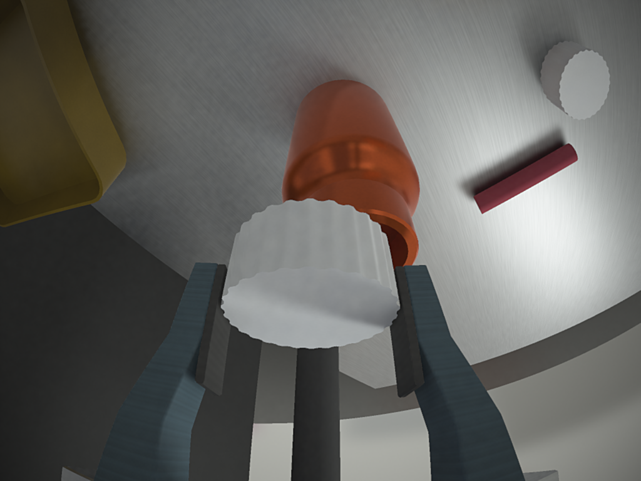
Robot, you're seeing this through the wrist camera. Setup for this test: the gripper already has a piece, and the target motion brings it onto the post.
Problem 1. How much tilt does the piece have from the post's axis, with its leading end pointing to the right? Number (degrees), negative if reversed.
-1
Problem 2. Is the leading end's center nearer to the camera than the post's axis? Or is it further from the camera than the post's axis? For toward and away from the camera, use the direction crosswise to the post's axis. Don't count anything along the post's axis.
Nearer
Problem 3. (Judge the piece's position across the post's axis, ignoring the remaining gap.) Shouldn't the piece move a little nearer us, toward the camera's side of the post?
No
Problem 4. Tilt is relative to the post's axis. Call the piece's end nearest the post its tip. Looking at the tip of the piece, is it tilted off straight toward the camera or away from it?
Toward
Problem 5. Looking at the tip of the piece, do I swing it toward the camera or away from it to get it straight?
Away
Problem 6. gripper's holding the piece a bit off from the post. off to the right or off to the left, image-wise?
to the left
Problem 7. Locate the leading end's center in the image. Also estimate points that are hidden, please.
(311, 257)
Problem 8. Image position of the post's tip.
(357, 258)
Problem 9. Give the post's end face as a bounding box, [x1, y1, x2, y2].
[296, 212, 416, 291]
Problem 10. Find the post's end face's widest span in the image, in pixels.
120 px
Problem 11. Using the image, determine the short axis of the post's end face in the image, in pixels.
78 px
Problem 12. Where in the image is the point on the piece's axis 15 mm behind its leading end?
(310, 307)
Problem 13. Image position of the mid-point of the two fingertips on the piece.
(310, 280)
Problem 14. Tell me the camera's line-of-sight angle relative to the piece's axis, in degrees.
52°
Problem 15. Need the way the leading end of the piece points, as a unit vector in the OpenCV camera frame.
[-0.01, -0.76, 0.65]
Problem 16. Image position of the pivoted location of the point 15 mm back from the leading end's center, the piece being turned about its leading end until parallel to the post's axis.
(309, 306)
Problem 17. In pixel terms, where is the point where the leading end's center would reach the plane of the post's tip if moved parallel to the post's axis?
(311, 248)
